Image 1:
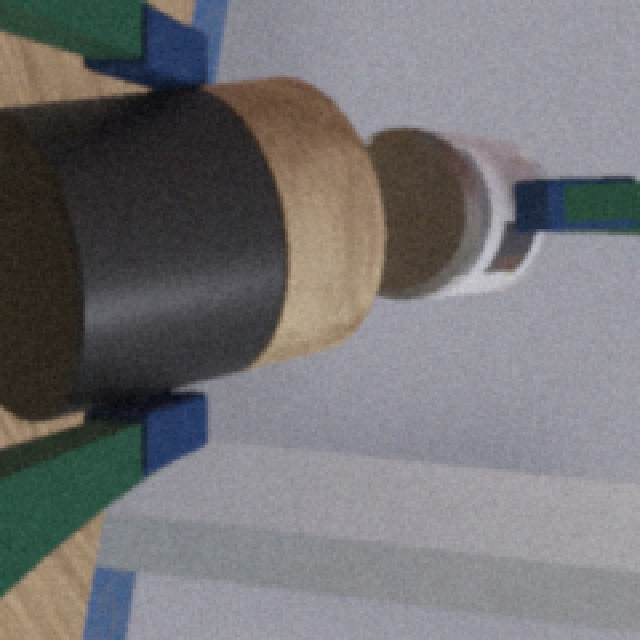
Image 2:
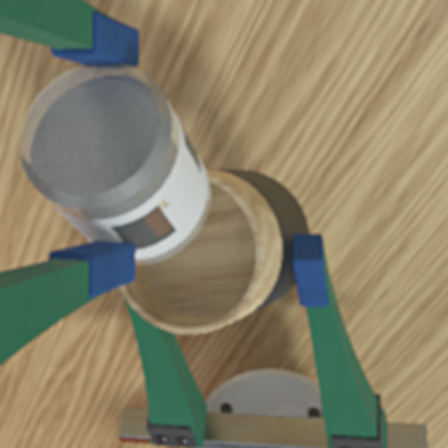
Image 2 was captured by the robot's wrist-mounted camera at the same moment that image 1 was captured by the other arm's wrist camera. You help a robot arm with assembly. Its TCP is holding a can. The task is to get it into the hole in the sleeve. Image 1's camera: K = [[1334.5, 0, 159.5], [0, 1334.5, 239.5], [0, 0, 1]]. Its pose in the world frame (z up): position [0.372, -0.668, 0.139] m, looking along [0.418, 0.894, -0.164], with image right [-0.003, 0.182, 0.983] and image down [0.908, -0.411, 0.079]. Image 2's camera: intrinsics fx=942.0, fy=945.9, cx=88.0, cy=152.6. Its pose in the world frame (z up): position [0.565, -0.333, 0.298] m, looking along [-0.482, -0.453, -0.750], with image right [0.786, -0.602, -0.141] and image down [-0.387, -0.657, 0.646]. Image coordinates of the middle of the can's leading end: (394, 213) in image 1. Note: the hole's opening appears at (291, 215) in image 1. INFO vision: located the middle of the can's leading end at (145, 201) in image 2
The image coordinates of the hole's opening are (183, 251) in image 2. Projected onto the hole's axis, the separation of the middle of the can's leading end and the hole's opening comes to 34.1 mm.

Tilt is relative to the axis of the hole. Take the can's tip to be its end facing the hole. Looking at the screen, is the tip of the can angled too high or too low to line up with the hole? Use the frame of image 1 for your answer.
Too high
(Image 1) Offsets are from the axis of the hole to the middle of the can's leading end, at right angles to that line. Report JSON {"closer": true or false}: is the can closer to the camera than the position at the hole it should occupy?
{"closer": false}
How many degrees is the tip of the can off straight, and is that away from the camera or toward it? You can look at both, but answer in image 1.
22°, toward the camera
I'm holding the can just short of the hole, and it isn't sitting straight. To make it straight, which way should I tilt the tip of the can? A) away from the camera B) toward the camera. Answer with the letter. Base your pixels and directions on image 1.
A
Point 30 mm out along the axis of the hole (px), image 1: (431, 189)
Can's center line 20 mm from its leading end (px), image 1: (442, 214)
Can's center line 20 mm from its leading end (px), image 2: (121, 169)
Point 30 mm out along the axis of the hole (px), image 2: (136, 261)
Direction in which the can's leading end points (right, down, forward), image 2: [0.31, 0.38, 0.87]
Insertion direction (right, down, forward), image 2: [0.45, 0.02, 0.89]
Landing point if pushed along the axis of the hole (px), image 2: (197, 197)
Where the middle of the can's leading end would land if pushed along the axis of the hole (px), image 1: (241, 242)
